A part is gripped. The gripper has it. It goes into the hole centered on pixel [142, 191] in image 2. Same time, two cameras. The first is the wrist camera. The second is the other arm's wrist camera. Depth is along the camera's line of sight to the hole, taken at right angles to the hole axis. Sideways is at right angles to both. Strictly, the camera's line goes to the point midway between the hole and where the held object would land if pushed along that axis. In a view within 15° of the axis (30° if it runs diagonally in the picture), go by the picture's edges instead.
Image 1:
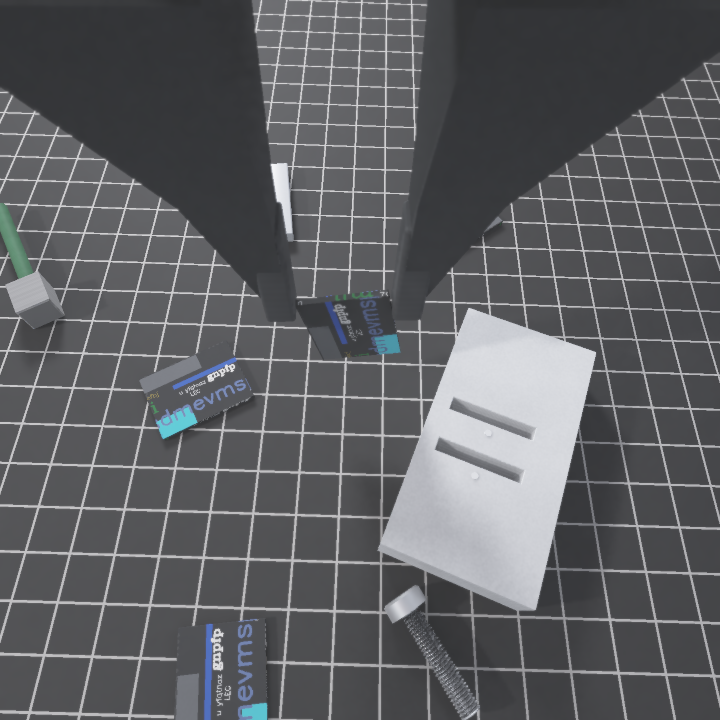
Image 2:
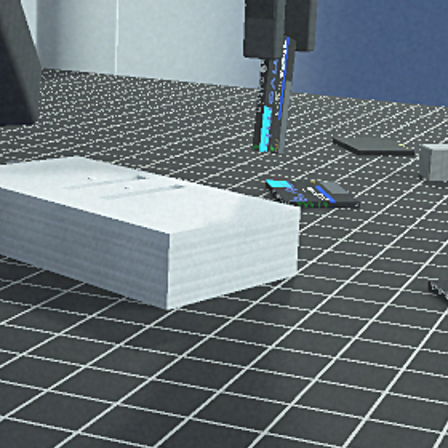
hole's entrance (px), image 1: x=492, y=418
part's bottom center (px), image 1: x=361, y=353
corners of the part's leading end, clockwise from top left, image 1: x=323, y=354, x=400, y=346, x=400, y=352, x=323, y=360
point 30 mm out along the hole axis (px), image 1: x=522, y=378
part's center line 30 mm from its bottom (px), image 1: x=342, y=301
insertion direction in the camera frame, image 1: [-0.02, 0.44, 0.90]
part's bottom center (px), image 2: x=268, y=152
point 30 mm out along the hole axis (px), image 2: x=146, y=68
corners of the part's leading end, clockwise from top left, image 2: x=251, y=150, x=259, y=151, x=284, y=154, x=276, y=153
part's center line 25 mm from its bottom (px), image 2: x=278, y=60
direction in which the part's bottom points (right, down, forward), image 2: [-0.11, 0.99, 0.04]
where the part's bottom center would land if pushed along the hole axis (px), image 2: x=267, y=174
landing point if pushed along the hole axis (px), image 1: x=360, y=361
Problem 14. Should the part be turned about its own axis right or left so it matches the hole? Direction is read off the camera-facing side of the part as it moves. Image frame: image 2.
left
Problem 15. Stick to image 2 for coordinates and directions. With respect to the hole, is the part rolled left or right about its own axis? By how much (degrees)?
right, 24°
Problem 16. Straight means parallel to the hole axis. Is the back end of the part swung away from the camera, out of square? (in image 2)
Yes
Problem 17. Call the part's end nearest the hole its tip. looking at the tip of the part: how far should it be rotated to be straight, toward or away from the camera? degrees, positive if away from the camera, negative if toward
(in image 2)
+10°
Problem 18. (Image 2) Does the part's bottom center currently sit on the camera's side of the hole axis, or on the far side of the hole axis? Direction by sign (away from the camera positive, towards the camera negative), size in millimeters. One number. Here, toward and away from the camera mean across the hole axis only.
31
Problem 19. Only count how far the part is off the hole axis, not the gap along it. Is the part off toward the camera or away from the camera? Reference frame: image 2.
away from the camera
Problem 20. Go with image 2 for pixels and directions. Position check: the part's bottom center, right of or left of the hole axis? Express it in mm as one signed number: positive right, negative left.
32
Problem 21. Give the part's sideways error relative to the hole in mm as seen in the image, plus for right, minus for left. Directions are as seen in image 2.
+32 mm
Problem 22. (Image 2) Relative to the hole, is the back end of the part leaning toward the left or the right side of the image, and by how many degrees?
Toward the right side, 4 degrees
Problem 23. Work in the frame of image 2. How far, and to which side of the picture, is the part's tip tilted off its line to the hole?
4° to the left
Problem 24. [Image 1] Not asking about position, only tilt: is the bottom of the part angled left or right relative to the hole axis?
right
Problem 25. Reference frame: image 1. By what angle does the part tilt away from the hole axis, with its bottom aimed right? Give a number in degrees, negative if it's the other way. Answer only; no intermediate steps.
10
